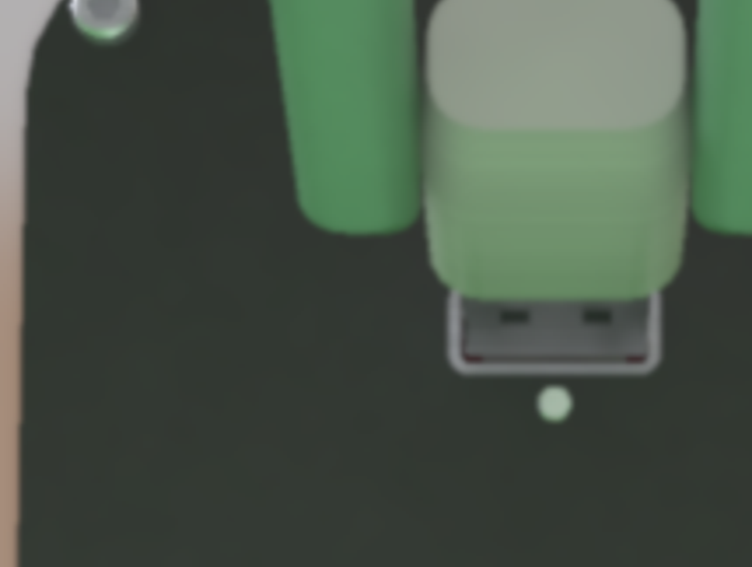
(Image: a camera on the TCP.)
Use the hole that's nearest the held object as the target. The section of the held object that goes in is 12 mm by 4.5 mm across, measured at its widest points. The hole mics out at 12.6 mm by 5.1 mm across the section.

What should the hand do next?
It's lined up and straight, so guide it straight in.

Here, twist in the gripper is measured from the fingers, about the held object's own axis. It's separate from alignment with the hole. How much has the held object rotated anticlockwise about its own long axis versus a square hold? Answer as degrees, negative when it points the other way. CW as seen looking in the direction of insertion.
0
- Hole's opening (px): [554, 327]
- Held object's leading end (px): [556, 324]
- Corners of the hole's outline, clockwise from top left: [460, 290], [649, 290], [649, 364], [459, 364]
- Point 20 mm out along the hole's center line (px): [554, 163]

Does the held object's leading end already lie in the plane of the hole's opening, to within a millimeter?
Yes
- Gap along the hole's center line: 0.1 mm
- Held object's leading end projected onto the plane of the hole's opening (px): [556, 325]
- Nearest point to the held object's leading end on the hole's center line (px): [554, 326]
